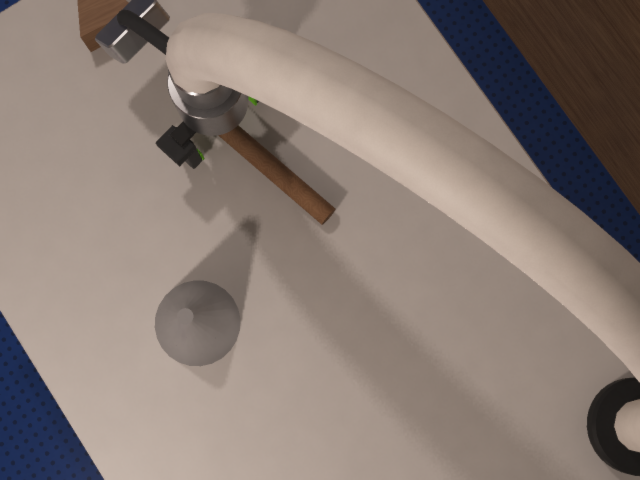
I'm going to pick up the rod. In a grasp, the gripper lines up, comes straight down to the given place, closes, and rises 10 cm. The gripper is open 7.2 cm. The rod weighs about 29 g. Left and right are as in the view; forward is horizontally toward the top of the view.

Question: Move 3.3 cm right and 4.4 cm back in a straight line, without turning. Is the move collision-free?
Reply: Yes.
